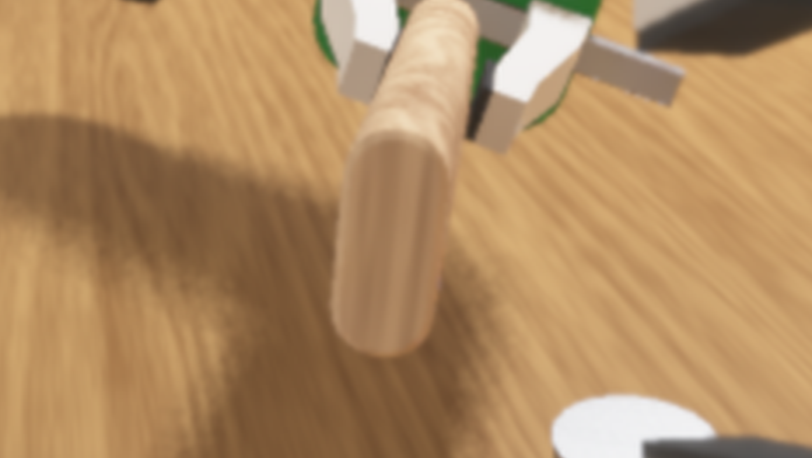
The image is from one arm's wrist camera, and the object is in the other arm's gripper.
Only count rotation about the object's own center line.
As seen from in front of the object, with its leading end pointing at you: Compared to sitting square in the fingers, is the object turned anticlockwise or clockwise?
Anticlockwise
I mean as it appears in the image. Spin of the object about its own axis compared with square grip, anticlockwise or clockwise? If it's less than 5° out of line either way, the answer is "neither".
Anticlockwise
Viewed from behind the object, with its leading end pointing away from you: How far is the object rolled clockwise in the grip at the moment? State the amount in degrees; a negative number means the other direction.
+14
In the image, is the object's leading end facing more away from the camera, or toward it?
Toward
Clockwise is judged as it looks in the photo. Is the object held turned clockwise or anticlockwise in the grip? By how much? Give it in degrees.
Anticlockwise, 14°
